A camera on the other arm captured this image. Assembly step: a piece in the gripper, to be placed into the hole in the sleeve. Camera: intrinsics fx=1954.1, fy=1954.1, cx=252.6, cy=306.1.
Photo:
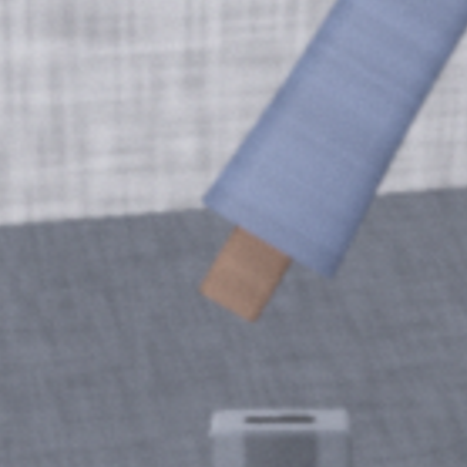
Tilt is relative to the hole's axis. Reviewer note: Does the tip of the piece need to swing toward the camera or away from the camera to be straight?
The tip needs to swing 5° away from the camera.

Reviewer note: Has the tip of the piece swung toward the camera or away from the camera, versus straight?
The tip has swung 5° toward the camera.

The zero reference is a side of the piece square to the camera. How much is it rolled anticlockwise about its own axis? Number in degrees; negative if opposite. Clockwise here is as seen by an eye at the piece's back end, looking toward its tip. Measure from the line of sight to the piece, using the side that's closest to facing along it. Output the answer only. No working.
+3

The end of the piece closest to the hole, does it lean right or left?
It leans left.

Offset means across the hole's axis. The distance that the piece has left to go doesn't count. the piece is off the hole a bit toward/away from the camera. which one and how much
away, 6.1 mm

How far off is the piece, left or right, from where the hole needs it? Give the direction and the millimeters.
4.0 mm left

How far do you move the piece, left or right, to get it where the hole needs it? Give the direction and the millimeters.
4.0 mm right
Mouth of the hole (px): (280, 419)
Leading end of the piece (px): (226, 306)
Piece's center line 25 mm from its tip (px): (389, 34)
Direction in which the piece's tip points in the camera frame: [-0.51, 0.86, 0.07]
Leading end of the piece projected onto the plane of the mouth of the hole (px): (228, 403)
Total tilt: 32°
